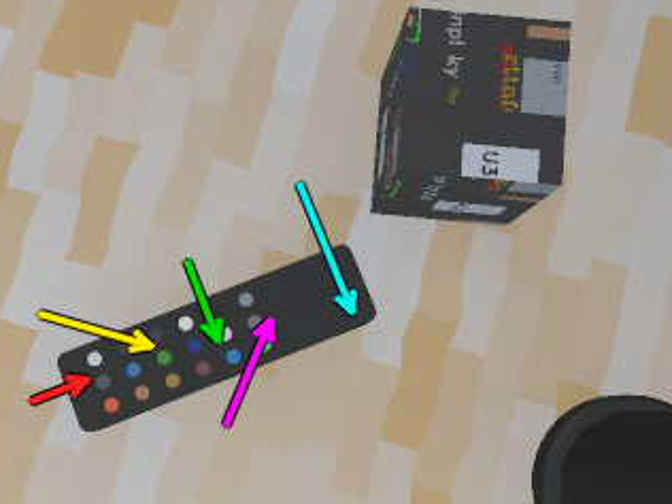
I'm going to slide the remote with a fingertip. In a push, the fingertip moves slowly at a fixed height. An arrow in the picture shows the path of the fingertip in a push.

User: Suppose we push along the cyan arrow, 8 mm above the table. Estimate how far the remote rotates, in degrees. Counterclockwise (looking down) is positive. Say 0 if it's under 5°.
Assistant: -21
